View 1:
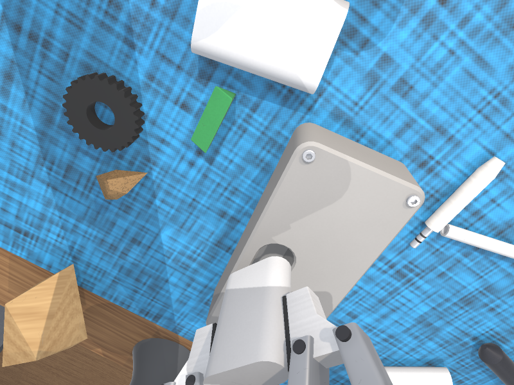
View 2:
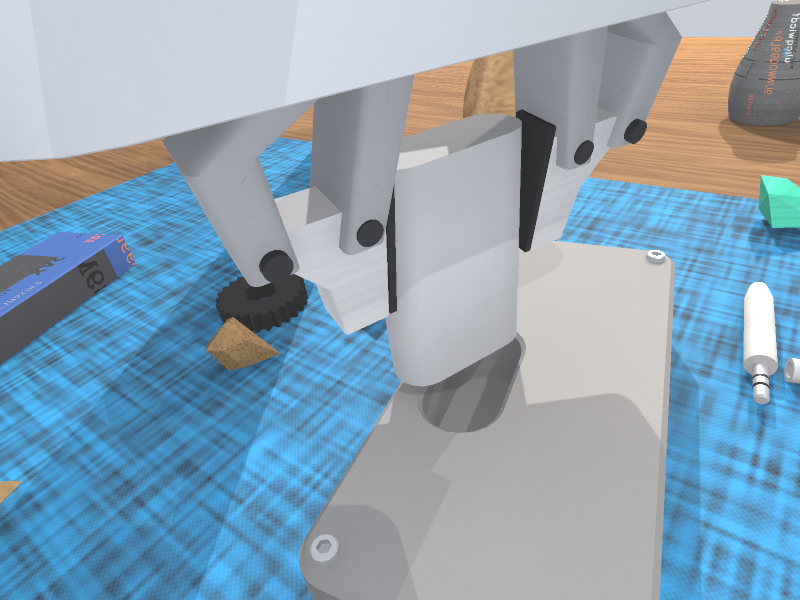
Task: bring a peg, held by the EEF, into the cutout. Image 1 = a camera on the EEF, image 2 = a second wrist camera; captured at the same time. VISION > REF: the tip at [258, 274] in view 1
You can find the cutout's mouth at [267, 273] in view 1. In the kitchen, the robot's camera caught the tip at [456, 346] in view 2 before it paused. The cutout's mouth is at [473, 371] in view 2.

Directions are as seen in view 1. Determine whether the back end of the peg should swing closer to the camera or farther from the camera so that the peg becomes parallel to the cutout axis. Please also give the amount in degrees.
1° closer

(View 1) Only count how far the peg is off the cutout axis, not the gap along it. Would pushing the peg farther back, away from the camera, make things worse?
No

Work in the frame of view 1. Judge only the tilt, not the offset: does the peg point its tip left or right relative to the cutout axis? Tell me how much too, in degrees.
0°

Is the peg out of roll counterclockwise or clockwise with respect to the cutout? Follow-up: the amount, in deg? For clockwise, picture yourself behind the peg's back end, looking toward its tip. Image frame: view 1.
33° clockwise

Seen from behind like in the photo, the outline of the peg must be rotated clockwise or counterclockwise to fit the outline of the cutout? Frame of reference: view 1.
counterclockwise
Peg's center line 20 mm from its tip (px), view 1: [254, 309]
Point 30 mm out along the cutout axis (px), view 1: [262, 325]
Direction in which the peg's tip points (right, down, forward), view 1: [0.11, -0.52, 0.84]
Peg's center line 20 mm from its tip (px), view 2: [451, 276]
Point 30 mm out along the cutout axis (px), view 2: [470, 261]
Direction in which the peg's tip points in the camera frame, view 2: [0.12, 0.80, 0.59]
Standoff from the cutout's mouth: 5 mm
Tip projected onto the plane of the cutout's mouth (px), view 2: [457, 362]
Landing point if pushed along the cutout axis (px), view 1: [259, 267]
